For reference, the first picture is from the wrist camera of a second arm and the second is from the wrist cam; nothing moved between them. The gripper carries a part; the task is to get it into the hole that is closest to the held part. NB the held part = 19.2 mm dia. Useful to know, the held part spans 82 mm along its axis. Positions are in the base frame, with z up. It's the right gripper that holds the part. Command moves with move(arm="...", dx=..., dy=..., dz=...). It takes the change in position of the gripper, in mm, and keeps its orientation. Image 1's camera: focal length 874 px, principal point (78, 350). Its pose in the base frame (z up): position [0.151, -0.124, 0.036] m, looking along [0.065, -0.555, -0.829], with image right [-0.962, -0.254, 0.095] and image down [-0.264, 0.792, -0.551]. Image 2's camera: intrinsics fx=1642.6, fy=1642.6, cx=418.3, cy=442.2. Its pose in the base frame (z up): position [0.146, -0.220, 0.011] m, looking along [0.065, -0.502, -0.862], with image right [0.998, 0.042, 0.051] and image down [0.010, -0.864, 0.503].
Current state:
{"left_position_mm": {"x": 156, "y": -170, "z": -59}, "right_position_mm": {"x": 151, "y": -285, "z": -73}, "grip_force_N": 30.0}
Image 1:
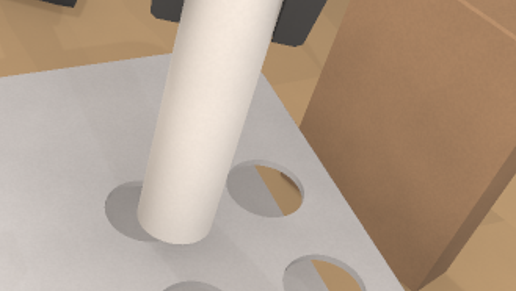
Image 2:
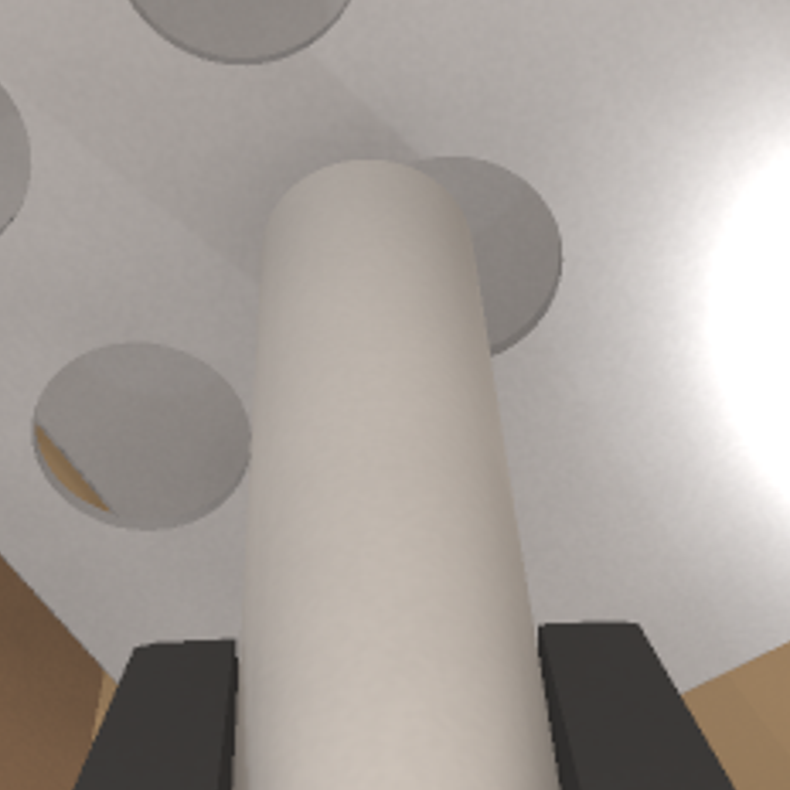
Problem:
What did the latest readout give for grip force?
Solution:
30.0 N
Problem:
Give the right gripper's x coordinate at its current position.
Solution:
151
